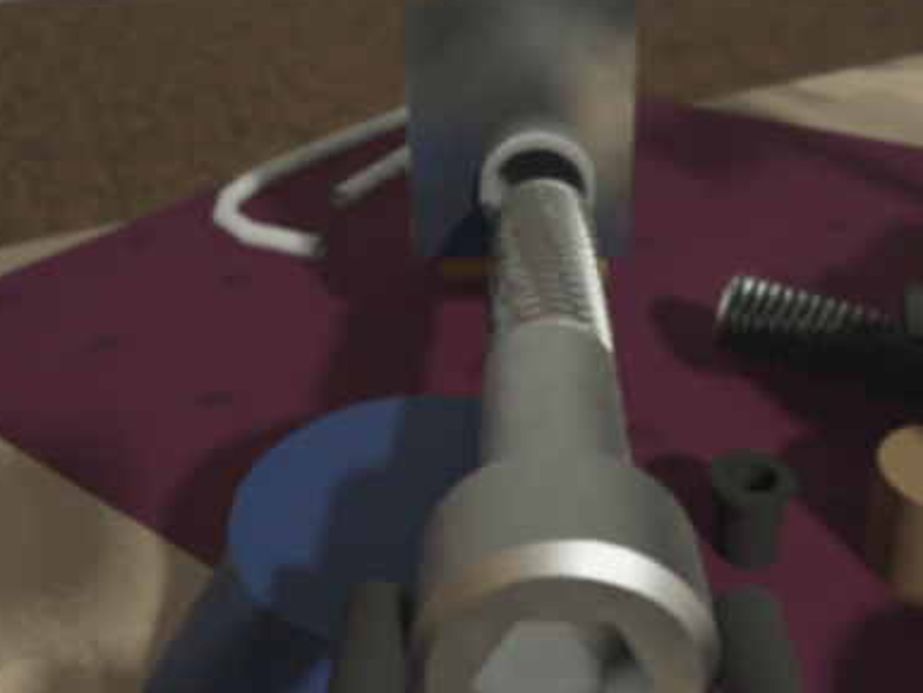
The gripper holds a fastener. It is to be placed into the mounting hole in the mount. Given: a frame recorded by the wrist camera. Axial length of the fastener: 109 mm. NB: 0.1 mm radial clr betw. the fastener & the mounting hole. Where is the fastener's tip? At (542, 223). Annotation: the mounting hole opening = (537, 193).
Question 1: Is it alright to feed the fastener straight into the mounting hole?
No. Move the fastener 0.8 mm left and 1.0 mm to the near side. Then push it straight in.
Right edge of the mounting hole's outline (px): (586, 192)
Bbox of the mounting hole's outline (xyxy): [489, 148, 585, 236]
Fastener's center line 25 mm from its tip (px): (545, 282)
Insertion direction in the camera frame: [0.02, -0.36, 0.93]
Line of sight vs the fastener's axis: 24 degrees
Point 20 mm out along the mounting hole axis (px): (538, 233)
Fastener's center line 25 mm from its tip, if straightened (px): (544, 282)
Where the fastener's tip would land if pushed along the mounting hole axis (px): (541, 197)
